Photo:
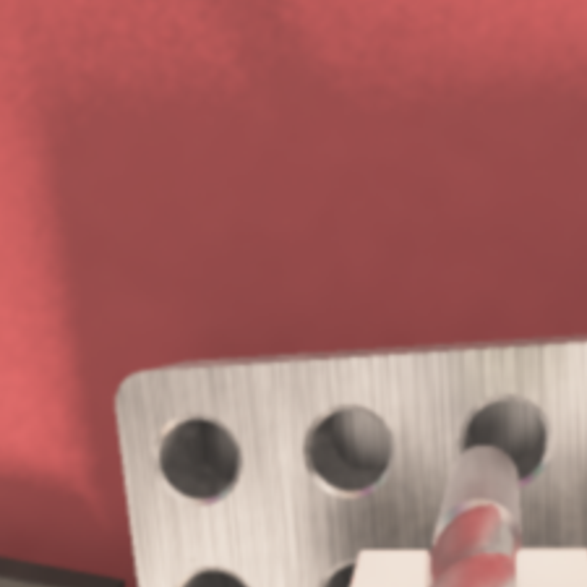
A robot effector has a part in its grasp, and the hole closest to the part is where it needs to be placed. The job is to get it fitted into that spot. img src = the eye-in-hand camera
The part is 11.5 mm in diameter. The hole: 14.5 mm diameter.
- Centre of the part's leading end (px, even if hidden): [483, 478]
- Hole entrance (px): [505, 442]
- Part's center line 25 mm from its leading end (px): [481, 505]
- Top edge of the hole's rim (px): [507, 400]
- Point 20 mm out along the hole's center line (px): [505, 457]
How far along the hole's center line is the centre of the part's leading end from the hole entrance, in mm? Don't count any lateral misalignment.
Can't tell exactly from nearly end-on: about 0 to 14 mm. A side view would help.
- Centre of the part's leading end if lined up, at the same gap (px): [505, 448]
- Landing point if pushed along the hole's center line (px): [484, 472]
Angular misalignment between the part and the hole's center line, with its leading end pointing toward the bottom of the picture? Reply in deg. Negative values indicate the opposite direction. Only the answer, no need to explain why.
-1
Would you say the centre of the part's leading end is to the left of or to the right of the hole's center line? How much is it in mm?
Left, 3.6 mm
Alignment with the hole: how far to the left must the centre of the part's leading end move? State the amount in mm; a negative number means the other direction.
-3.6
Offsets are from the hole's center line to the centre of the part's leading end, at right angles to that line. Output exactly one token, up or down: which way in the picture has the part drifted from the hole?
down
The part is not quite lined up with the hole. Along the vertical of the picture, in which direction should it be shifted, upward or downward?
Upward
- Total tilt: 1 degree
